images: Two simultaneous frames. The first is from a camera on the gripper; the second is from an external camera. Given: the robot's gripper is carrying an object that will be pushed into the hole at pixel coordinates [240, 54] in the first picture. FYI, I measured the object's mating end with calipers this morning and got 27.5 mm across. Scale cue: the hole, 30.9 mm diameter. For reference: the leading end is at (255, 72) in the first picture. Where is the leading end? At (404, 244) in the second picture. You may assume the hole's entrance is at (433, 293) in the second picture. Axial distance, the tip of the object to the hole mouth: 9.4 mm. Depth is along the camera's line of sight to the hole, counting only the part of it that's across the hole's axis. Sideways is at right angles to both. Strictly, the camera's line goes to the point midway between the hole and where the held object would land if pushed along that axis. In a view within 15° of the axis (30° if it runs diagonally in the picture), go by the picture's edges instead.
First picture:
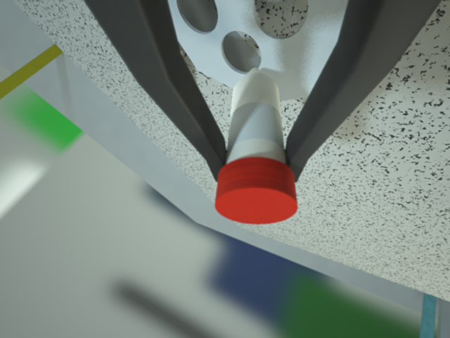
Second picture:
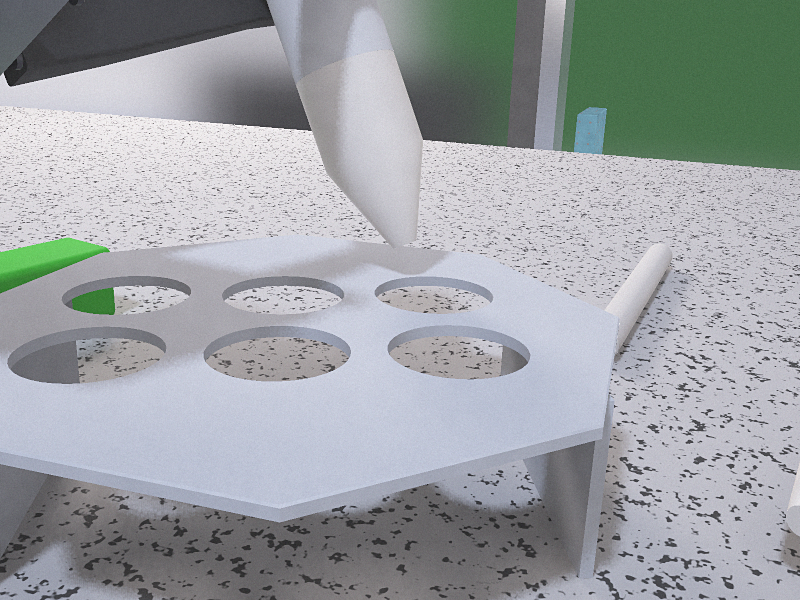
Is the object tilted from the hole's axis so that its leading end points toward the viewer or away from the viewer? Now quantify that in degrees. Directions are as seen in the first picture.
18 degrees away
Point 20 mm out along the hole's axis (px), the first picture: (227, 71)
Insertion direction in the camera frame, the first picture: [0.47, -0.79, 0.40]
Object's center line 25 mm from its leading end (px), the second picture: (374, 156)
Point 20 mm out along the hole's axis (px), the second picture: (437, 218)
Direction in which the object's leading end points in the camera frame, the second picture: [0.32, 0.94, 0.09]
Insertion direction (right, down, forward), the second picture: [-0.03, 0.95, 0.31]
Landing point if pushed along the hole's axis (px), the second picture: (403, 277)
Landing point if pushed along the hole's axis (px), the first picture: (260, 64)
